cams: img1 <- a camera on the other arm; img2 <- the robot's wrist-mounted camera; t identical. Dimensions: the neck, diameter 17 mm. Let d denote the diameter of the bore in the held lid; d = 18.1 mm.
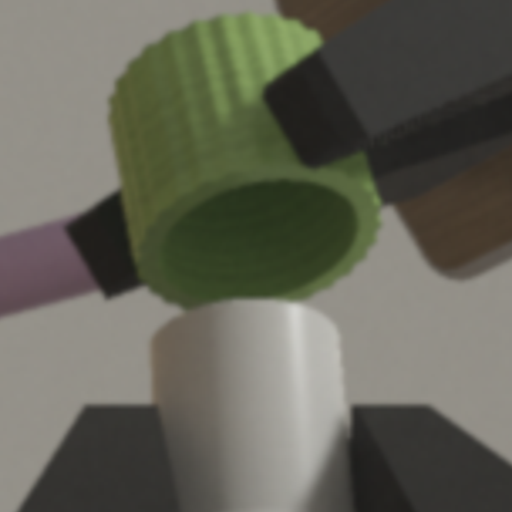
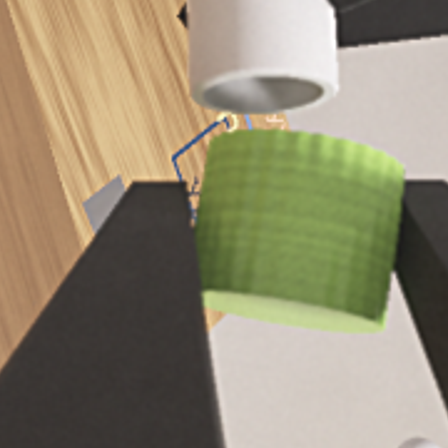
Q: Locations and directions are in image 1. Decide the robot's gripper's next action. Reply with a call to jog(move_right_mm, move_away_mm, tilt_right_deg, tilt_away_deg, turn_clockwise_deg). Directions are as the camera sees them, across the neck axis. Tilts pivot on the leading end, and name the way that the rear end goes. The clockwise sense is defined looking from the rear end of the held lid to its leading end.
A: jog(-2.0, 4.7, 8, -7, 0)
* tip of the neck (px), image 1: [242, 339]
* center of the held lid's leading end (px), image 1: [258, 244]
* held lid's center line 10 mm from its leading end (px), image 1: [237, 159]
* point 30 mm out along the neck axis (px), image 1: [224, 65]
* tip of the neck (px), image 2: [263, 94]
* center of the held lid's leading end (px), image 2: [305, 158]
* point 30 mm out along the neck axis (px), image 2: [273, 362]
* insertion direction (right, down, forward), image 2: [-0.01, -0.96, 0.27]
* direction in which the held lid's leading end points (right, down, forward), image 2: [0.18, -0.95, 0.25]
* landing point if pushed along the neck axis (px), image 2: [302, 99]
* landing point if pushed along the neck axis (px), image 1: [263, 315]
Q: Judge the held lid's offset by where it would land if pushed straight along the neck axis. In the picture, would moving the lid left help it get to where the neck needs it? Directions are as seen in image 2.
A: Yes
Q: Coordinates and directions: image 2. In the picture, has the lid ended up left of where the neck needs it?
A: No
